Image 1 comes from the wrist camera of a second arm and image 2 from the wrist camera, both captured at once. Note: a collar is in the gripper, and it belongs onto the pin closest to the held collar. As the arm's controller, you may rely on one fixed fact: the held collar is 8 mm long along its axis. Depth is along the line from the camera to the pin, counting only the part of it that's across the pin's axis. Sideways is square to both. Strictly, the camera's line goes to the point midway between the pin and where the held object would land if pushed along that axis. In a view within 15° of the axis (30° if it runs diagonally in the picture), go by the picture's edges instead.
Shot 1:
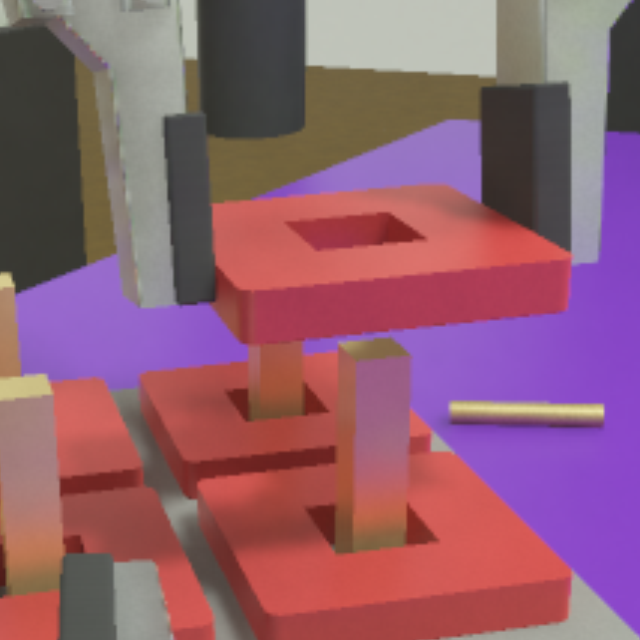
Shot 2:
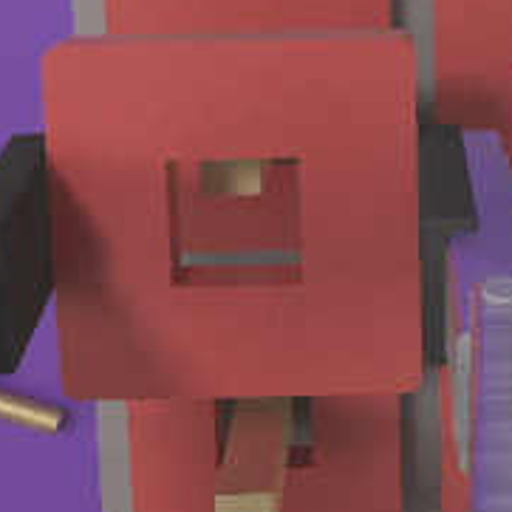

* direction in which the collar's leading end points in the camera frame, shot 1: [0.05, 0.93, 0.37]

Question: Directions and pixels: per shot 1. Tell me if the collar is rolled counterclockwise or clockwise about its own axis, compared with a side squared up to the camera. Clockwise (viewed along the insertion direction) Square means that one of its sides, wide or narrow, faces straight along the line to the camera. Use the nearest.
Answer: counterclockwise
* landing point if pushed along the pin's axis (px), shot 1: x=352, y=345

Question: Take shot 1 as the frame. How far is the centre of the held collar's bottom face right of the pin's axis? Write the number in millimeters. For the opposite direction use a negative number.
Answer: -4

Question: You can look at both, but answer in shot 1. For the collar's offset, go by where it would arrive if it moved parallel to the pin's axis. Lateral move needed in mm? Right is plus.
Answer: 4 mm
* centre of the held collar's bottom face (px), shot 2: x=241, y=204
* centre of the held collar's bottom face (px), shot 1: x=353, y=280
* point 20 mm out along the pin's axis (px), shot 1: x=377, y=231
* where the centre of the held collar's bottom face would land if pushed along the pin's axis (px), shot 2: x=249, y=181
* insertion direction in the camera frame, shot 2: [0.00, -0.13, 0.99]
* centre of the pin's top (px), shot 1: x=374, y=348
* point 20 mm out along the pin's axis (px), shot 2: x=212, y=205
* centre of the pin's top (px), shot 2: x=229, y=165
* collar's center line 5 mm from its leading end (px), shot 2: x=237, y=215
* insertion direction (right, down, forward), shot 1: [0.05, 0.93, 0.37]

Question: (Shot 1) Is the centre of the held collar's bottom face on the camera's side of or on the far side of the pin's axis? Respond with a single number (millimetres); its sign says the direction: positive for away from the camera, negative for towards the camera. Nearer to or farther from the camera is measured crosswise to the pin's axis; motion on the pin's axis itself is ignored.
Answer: 2

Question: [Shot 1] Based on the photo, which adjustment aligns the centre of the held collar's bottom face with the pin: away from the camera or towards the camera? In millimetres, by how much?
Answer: towards, 2 mm
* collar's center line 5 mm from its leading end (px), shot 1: x=353, y=250
